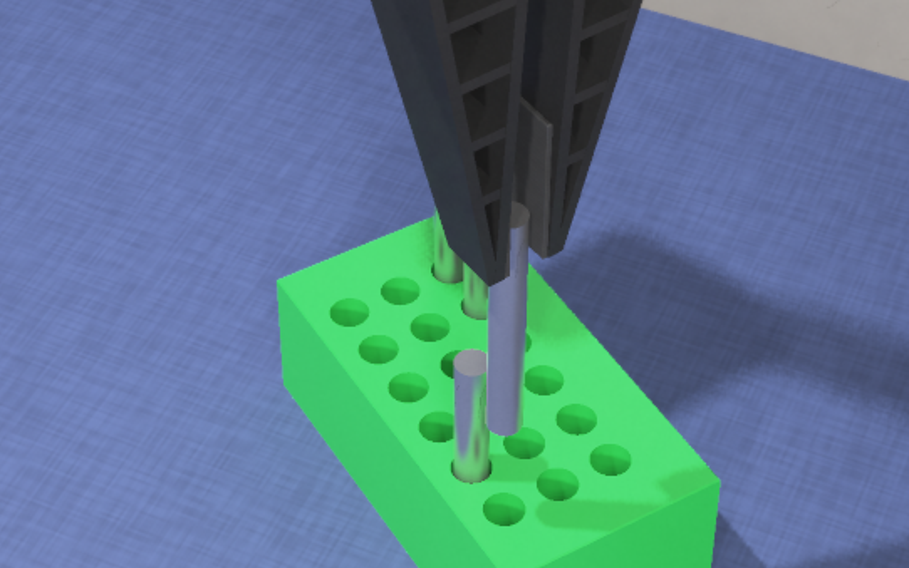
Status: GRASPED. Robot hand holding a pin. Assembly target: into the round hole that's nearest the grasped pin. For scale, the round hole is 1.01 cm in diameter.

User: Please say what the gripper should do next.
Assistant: It's lined up and straight, so guide it straight in.
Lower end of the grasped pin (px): [504, 422]
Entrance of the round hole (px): [504, 509]
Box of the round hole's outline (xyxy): [482, 492, 525, 526]
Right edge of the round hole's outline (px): [525, 510]
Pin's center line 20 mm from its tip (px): [505, 361]
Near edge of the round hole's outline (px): [503, 526]
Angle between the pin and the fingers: 0 deg
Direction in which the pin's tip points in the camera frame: [0.00, 0.75, 0.67]
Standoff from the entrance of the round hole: 31 mm
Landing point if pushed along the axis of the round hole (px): [502, 509]
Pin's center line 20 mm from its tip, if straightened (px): [505, 361]
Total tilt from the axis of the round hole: 0 deg
